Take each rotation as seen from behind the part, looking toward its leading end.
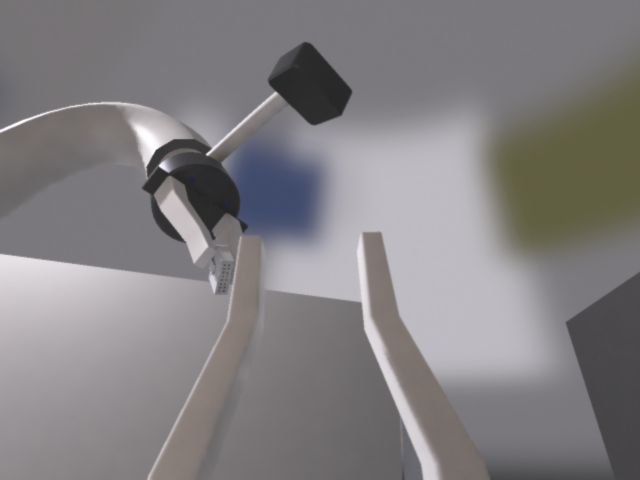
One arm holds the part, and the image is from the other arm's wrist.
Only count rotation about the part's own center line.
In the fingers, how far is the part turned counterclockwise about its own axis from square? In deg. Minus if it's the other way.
-27.6
